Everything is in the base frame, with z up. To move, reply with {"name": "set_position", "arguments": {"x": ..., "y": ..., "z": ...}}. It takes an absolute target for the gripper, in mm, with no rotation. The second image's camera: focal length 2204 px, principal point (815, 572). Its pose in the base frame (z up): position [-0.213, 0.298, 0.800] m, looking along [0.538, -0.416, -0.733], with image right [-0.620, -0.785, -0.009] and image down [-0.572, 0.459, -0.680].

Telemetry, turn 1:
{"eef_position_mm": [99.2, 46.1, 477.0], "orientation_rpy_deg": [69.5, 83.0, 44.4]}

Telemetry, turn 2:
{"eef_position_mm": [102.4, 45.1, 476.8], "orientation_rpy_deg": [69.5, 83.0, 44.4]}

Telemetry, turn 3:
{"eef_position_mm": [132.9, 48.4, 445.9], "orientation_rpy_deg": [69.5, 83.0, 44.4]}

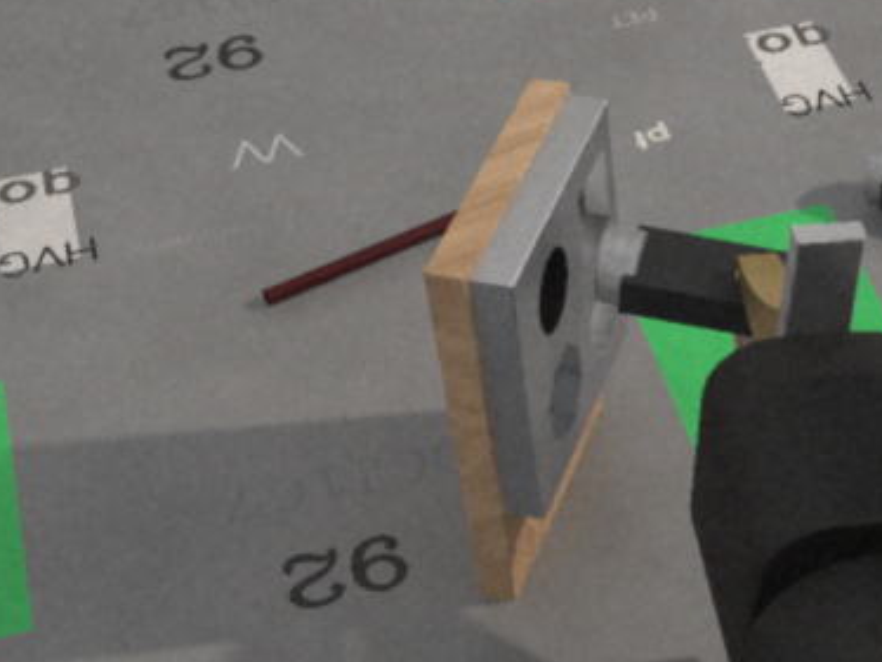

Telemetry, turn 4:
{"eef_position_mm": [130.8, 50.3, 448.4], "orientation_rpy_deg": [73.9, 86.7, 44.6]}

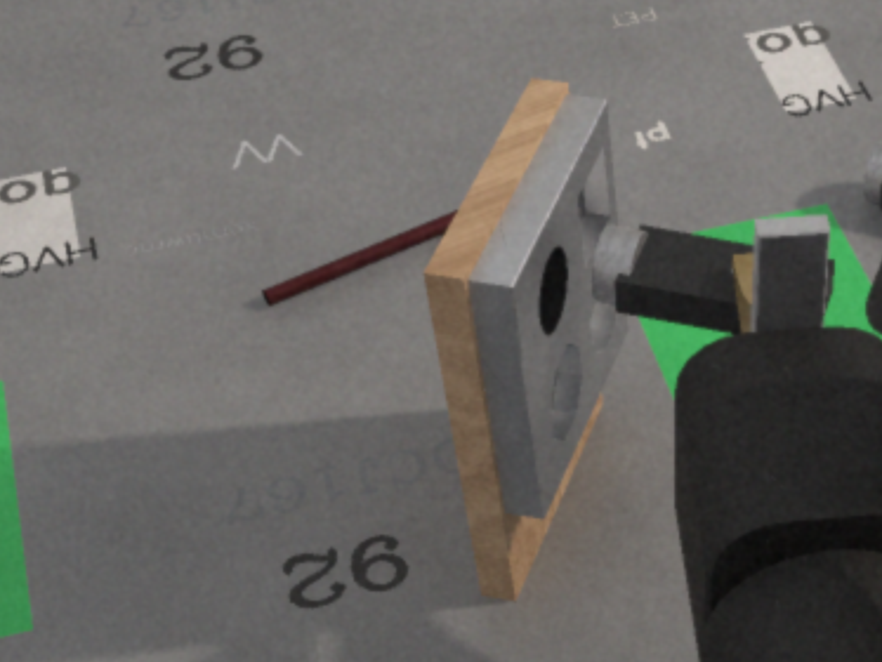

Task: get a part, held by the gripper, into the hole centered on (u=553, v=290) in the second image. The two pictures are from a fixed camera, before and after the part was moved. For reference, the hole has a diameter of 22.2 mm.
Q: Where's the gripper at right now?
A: [130.8, 50.3, 448.4]
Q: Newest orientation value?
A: [73.9, 86.7, 44.6]
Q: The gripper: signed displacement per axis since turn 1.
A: [31.6, 4.2, -28.6]
